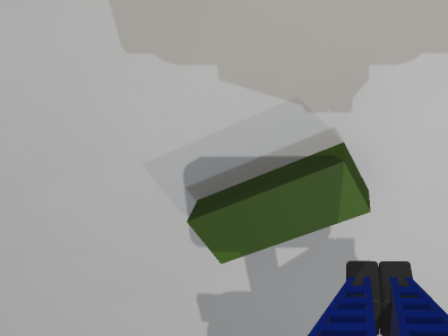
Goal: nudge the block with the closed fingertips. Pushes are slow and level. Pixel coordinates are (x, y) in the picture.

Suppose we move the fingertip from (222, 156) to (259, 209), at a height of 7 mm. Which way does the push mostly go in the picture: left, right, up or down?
down

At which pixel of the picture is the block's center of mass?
(279, 205)

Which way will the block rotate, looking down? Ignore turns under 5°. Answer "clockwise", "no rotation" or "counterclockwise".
counterclockwise
